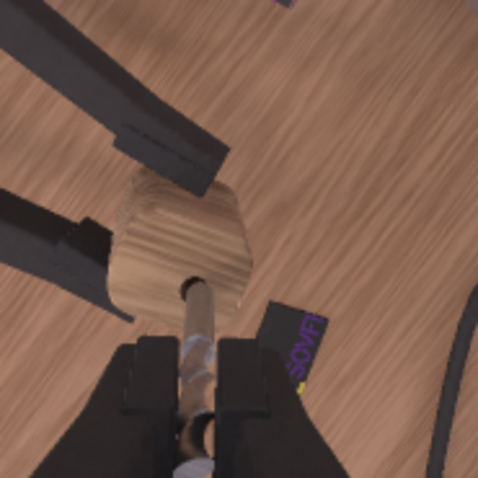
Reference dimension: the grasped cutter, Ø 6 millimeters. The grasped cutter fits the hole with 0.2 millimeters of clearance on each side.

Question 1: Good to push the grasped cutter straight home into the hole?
No. Tilt the grasped cutter's tail end 2° to the right and 10° away from the viewer, pivoting on its leading end. Shift the grasped cutter 1 mm to the left. Then push it straight in.

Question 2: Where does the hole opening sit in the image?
[194, 290]

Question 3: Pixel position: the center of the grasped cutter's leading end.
[200, 295]

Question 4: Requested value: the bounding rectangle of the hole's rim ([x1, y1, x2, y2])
[179, 276, 208, 304]

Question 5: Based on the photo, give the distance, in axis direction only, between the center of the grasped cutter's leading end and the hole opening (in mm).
2 mm

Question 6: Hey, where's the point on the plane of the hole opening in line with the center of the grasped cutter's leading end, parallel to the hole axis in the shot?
[199, 290]

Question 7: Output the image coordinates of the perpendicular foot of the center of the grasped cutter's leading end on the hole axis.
[194, 295]
